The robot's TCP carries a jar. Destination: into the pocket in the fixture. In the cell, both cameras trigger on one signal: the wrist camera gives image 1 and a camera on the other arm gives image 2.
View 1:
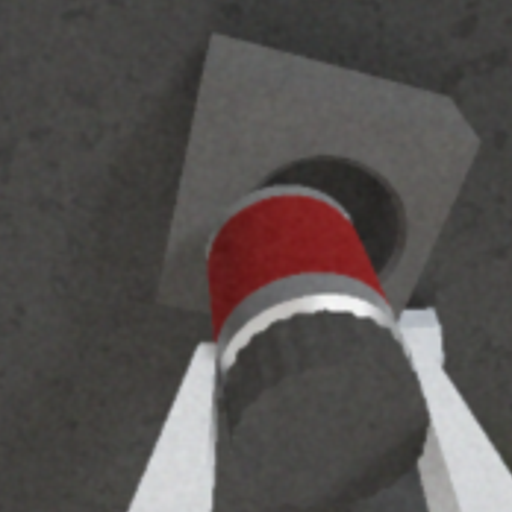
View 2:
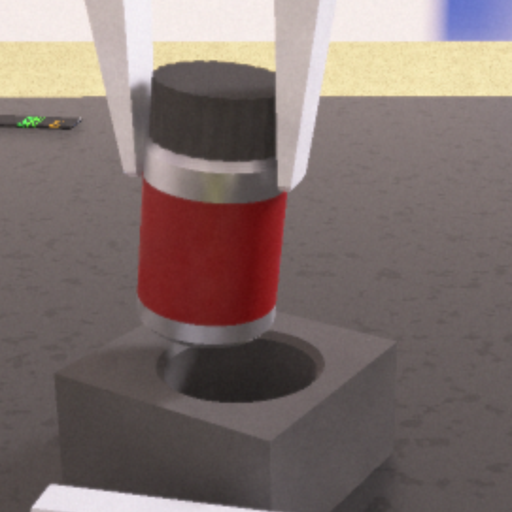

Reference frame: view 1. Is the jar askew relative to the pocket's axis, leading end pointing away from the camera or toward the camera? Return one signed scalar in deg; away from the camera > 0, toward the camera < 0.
-2
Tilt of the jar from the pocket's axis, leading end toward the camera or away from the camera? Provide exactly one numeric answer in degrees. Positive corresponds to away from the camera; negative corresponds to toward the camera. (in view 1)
-2
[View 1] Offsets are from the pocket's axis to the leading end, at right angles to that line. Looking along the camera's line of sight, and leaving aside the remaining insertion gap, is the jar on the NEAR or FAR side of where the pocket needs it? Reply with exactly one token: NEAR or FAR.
NEAR
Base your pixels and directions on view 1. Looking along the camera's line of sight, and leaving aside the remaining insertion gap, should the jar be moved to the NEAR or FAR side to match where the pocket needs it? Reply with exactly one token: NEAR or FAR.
FAR
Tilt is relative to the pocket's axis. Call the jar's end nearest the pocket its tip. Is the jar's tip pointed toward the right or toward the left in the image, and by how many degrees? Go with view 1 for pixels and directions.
Toward the left, 6°
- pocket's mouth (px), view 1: [320, 238]
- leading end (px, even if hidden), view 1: [280, 249]
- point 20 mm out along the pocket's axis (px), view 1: [328, 290]
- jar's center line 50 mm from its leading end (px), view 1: [329, 432]
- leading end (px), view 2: [205, 320]
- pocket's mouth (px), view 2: [240, 363]
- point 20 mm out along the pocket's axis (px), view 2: [238, 274]
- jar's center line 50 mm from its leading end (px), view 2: [222, 88]
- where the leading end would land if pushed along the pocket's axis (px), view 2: [206, 354]
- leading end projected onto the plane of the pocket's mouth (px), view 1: [279, 230]
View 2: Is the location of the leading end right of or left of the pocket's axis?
left
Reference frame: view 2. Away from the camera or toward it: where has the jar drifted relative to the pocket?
Away from it
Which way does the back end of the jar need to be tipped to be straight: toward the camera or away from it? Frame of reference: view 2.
The back end needs to be tipped away from the camera.
